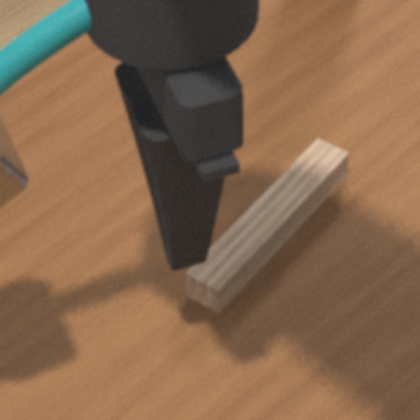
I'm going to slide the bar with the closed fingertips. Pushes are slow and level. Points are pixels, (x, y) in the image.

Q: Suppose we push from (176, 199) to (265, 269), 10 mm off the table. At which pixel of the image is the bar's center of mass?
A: (270, 222)

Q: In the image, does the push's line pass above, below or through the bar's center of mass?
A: Below it

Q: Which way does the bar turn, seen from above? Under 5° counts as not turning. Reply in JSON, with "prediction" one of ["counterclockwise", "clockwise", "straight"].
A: {"prediction": "counterclockwise"}
